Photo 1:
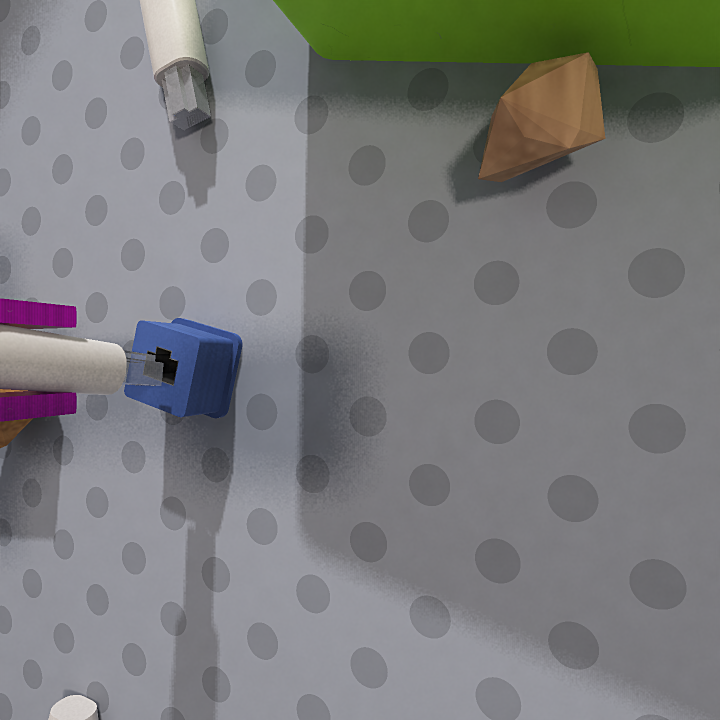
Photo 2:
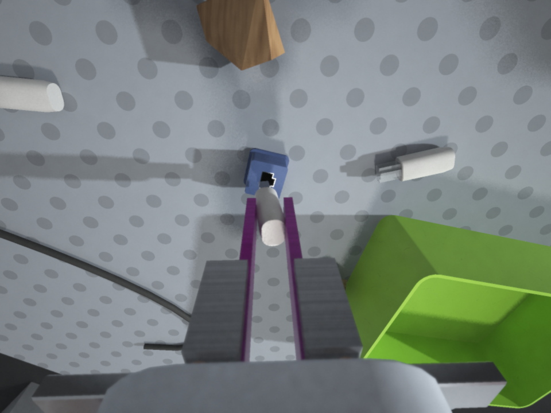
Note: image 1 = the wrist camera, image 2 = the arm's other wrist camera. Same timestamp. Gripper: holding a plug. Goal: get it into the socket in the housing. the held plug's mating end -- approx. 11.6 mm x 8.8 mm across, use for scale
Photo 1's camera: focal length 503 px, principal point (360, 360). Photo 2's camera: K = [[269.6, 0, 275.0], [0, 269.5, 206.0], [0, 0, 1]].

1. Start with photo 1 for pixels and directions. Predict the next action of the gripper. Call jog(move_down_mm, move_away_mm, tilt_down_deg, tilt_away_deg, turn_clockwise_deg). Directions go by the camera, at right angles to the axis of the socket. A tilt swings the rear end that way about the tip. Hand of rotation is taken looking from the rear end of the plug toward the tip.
jog(-1.8, 2.5, 7, -1, 15)
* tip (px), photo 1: (148, 374)
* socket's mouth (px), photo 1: (160, 367)
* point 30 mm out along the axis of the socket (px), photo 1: (70, 369)
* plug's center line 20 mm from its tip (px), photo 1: (86, 367)
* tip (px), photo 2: (263, 189)
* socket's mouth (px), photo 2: (265, 180)
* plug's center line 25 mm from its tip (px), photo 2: (267, 208)
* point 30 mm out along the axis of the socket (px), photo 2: (265, 203)
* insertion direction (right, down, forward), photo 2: [-0.03, -0.52, 0.86]
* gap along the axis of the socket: 7.3 mm
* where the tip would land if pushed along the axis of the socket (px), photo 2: (263, 184)
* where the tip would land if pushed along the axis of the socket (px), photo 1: (166, 373)
